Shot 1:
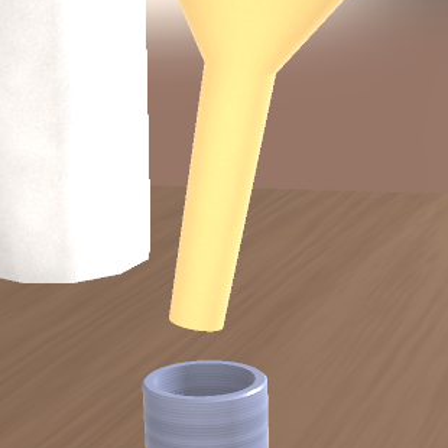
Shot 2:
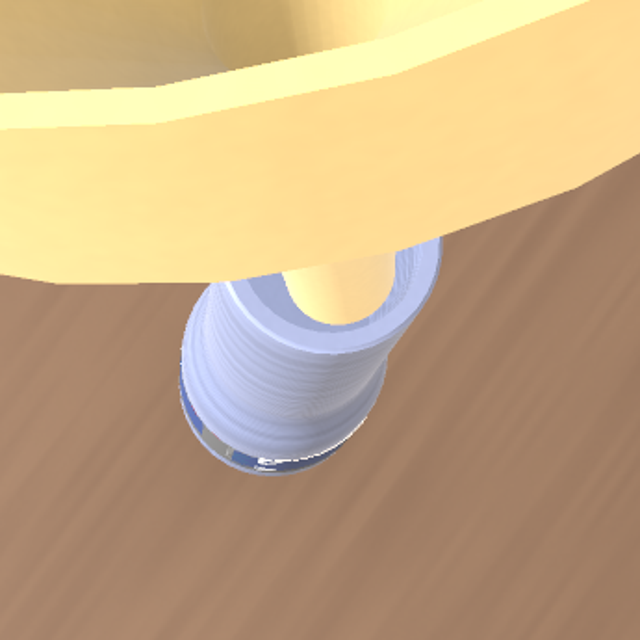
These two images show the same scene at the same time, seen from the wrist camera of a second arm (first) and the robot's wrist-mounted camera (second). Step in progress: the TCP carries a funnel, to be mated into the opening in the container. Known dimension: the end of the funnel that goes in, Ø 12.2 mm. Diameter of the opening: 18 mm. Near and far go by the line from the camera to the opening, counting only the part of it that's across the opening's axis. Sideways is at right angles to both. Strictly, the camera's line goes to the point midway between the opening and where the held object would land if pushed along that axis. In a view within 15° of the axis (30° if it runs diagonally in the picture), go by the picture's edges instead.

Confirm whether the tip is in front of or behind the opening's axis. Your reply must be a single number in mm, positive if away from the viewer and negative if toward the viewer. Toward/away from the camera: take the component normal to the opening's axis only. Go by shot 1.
5.6
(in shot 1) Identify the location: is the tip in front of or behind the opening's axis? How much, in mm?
5.6 mm behind
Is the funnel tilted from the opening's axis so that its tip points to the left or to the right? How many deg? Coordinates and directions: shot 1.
12 degrees left
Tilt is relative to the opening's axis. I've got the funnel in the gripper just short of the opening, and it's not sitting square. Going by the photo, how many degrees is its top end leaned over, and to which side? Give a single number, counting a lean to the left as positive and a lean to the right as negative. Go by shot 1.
-12°
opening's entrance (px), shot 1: (204, 379)
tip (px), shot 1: (195, 322)
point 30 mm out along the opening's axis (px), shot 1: (198, 212)
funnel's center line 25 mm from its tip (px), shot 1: (219, 185)
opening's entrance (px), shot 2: (330, 241)
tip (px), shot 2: (340, 272)
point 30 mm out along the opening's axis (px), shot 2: (384, 110)
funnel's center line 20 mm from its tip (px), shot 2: (325, 182)
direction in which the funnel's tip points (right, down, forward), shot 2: [0.20, 0.12, 0.97]
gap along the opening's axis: 8.8 mm
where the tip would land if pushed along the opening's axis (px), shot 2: (327, 299)
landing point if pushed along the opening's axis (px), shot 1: (197, 369)
